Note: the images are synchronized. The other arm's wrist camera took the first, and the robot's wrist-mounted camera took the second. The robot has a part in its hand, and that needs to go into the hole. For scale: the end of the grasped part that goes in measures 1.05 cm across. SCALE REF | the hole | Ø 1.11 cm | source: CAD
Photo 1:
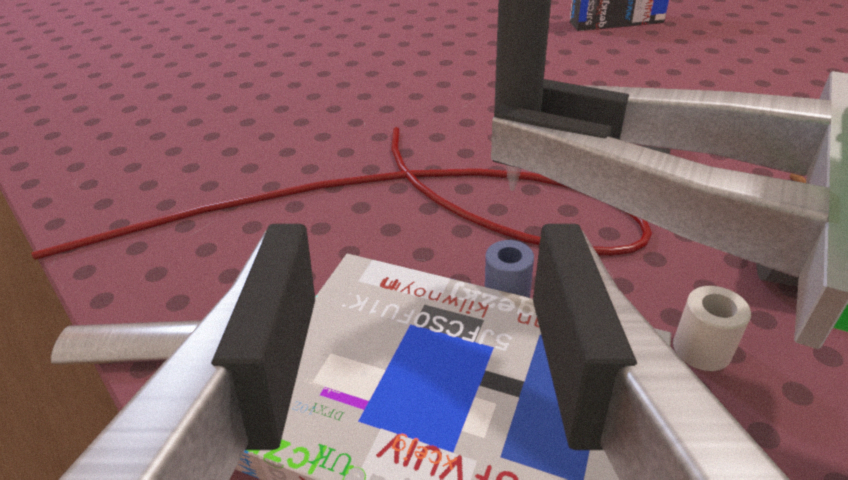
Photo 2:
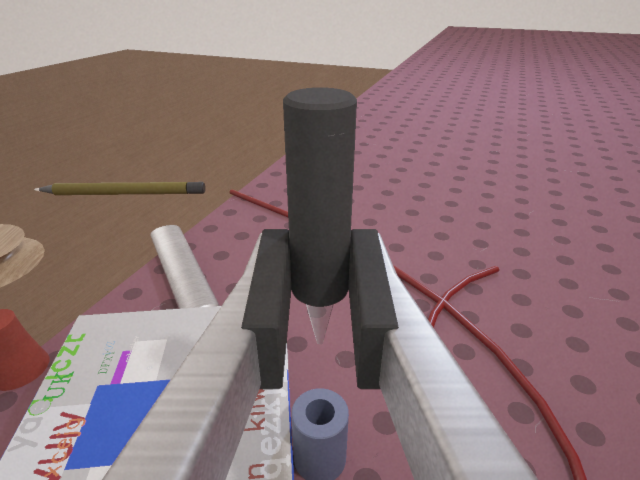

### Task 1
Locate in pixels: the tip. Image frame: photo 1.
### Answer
[512, 189]
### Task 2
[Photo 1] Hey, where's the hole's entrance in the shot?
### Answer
[509, 255]
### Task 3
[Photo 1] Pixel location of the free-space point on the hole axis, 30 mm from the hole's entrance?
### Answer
[513, 201]
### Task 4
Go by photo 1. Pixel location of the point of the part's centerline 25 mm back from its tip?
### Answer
[515, 135]
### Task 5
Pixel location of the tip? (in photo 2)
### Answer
[319, 342]
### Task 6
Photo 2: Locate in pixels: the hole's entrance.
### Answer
[320, 411]
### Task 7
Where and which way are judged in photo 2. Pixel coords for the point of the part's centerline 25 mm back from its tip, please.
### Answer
[319, 282]
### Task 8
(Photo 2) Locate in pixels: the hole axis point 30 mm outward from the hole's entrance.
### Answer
[320, 356]
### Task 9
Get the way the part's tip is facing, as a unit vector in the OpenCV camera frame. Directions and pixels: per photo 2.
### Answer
[0.00, 0.84, 0.54]
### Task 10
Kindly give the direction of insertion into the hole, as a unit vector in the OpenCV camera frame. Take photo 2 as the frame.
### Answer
[0.00, 0.84, 0.54]
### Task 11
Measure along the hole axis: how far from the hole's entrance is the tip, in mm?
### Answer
35.7 mm
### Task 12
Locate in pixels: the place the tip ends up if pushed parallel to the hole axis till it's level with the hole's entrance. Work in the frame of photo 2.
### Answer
[319, 409]
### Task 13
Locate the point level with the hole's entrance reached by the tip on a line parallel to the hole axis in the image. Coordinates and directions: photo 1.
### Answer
[508, 254]
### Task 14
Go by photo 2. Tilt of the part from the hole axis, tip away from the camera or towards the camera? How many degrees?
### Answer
0 deg
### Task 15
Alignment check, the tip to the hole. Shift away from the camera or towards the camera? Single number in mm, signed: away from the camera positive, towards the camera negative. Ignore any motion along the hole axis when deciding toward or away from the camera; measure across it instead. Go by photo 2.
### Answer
-0.8
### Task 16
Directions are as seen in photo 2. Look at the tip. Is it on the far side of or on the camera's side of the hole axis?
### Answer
Far side
